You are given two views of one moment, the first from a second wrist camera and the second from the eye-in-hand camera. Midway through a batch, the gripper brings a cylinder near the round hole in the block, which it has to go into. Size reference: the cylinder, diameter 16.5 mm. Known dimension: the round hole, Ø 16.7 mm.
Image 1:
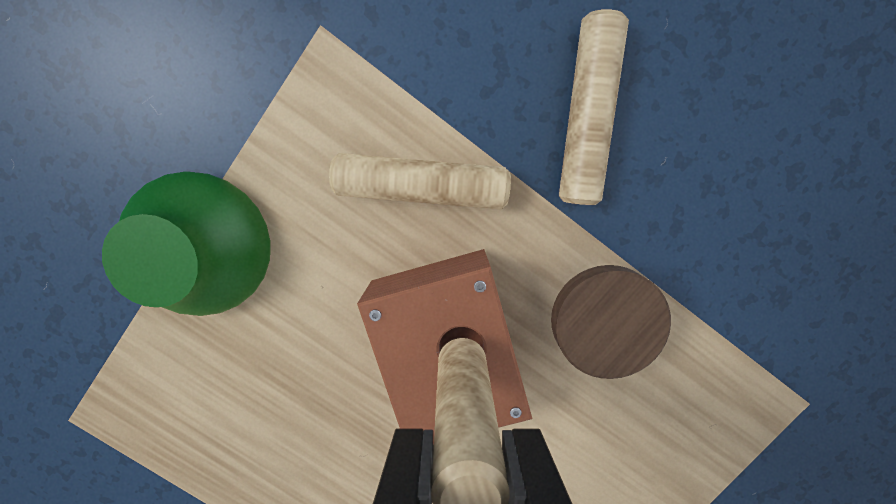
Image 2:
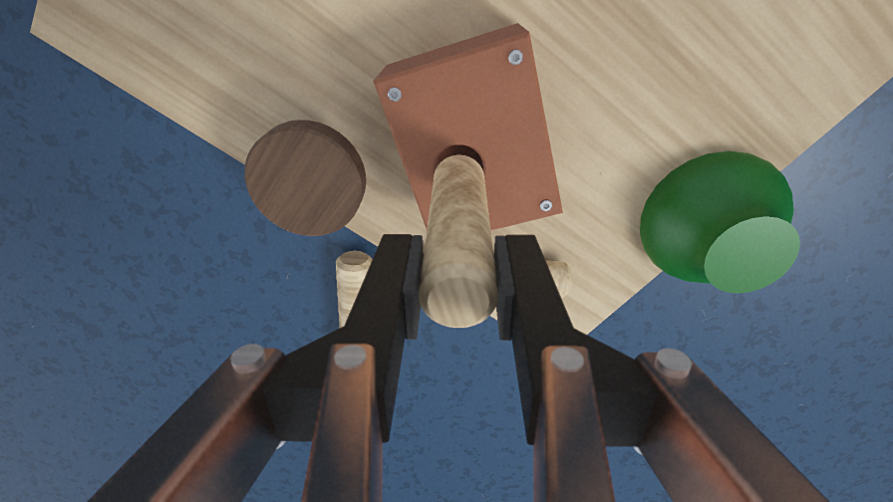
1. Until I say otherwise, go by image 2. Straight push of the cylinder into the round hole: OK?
Yes. It's lined up and straight, so slide it straight in.
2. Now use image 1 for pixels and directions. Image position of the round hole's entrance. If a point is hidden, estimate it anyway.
(461, 349)
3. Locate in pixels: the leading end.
(462, 357)
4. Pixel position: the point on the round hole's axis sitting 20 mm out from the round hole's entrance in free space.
(463, 374)
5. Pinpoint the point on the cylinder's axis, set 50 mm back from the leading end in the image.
(467, 446)
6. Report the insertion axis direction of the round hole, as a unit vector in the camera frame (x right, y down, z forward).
[0.00, -0.21, 0.98]
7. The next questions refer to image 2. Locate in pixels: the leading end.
(459, 177)
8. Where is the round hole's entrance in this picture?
(459, 169)
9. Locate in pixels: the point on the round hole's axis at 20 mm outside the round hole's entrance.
(458, 192)
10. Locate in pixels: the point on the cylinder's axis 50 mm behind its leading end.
(458, 255)
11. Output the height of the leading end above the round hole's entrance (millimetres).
7.3 mm
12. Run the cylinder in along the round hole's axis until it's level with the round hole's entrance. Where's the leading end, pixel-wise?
(459, 169)
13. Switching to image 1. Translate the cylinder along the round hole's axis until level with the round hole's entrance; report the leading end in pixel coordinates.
(461, 349)
